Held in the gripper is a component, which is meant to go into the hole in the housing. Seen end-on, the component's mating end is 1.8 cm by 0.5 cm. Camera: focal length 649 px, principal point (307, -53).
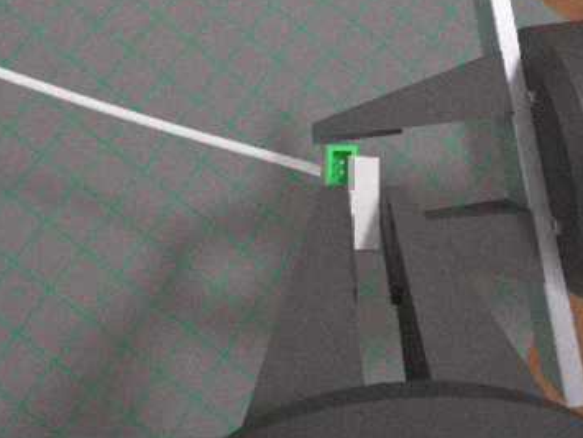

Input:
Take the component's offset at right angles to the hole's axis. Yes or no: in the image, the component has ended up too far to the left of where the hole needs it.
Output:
No

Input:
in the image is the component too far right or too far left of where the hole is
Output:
too far right

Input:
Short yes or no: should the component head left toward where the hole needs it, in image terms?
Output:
Yes
